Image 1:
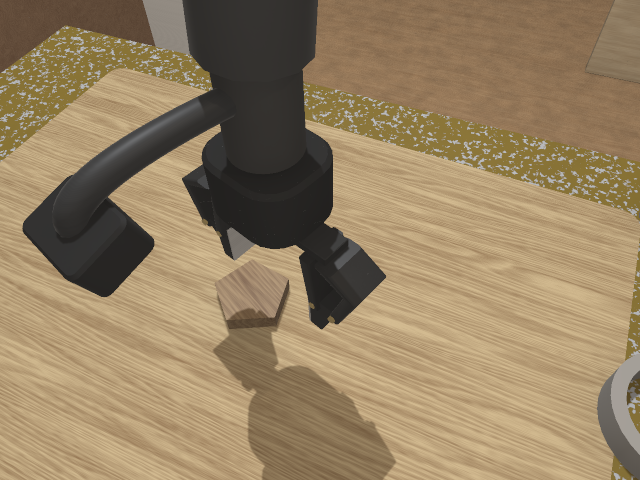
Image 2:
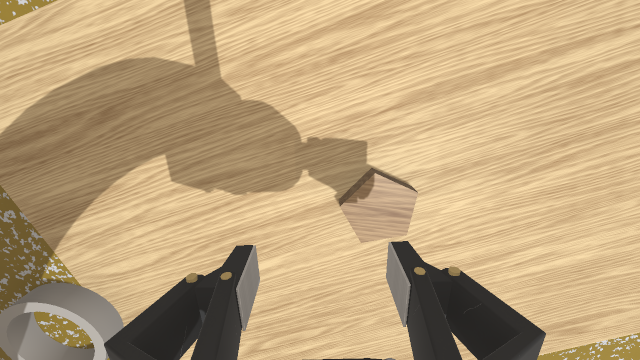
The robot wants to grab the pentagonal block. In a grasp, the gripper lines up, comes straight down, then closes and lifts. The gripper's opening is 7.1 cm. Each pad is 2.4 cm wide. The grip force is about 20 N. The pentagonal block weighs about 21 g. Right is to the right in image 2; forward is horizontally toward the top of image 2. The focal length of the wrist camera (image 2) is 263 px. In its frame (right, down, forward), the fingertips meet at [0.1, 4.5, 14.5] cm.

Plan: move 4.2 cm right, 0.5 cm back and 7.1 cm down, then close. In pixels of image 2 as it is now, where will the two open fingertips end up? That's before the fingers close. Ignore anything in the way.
[329, 212] and [417, 210]

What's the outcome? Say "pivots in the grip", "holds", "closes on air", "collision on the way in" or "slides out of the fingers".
holds

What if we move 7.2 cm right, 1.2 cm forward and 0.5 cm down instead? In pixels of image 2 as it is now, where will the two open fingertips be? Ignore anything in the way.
[387, 238] and [515, 235]

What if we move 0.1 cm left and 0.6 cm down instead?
[258, 256] and [383, 253]
